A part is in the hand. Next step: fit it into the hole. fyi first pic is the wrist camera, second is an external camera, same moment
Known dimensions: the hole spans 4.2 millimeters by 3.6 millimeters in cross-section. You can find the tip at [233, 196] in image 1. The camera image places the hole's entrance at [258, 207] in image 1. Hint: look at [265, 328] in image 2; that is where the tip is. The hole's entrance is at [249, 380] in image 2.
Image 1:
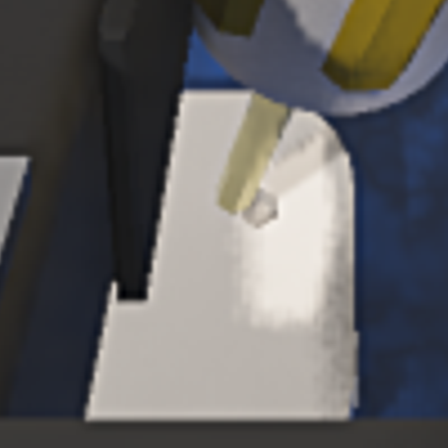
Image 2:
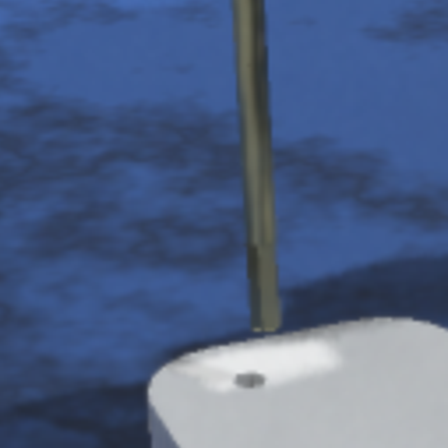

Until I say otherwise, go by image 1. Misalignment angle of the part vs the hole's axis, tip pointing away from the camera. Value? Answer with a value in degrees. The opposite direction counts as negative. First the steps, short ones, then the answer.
Tip at [233, 196]
30 mm back along its center line: [283, 77]
If it were straight, that would be at [209, 58]
The difference has a component of 28.4 px towards the camera
At about 11.73 px/mm, that's 28.4 / 11.73 = 2.4 mm
Its back end leans asin(2.4 / 30) = 5° that way, so its tip points away from the camera
So: 5
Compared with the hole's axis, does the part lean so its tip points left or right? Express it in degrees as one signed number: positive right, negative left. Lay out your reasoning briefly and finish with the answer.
Tip at [233, 196]
30 mm back along its center line: [283, 77]
If it were straight, that would be at [209, 58]
The difference has a component of 69.7 px right
At about 12.88 px/mm, that's 69.7 / 12.88 = 5.4 mm
Its back end leans asin(5.4 / 30) = 10° that way, so its tip points left
So: -10
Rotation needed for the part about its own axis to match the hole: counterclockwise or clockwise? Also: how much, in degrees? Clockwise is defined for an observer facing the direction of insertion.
Can't tell exactly from this view: somewhere between 7 degrees clockwise and 22 degrees counterclockwise. I'd look again from closer, or from another side.
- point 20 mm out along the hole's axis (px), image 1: [246, 125]
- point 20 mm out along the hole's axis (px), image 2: [242, 219]
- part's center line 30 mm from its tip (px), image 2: [251, 59]
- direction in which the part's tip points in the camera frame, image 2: [0.06, 0.93, 0.36]
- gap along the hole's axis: 7.2 mm
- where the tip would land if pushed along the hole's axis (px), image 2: [268, 384]
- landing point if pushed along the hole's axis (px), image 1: [237, 223]
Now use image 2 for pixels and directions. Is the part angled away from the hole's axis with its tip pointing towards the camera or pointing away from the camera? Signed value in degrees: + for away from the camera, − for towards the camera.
-11
